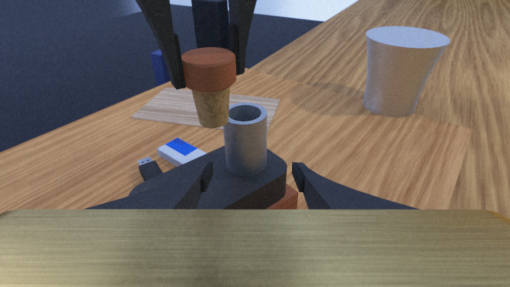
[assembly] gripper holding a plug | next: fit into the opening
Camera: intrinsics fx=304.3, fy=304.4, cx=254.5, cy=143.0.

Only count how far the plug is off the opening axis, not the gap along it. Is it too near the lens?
Yes
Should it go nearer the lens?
No
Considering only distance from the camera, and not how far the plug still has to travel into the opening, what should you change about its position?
Move it farther from the camera
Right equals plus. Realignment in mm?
17.3 mm
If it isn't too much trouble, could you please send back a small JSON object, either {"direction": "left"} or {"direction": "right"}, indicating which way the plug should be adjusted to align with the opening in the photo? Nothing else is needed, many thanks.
{"direction": "right"}
